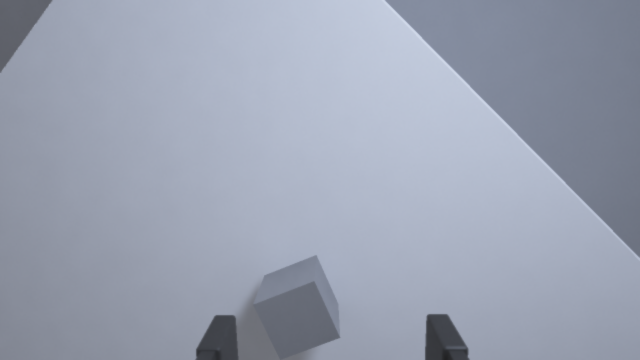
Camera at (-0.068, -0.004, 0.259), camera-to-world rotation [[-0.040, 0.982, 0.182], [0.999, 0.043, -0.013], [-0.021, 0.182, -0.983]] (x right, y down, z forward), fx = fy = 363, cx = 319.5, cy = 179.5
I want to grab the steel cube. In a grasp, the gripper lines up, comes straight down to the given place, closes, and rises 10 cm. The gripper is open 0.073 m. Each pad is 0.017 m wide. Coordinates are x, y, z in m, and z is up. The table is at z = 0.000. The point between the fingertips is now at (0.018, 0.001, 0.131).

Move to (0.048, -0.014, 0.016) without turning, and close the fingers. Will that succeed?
Yes.

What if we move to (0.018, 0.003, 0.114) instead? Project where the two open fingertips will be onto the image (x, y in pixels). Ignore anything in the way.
(251, 315) and (420, 314)
